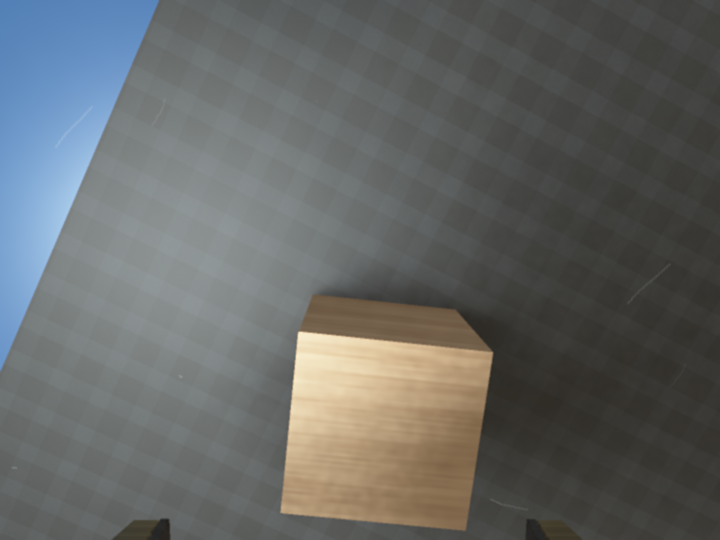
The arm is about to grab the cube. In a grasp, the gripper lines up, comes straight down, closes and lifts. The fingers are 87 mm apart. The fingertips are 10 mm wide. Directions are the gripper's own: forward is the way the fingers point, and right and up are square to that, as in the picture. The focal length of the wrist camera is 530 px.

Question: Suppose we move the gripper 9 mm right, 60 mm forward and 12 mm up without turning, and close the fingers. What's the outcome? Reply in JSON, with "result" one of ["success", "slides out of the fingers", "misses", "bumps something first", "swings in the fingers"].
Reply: {"result": "success"}
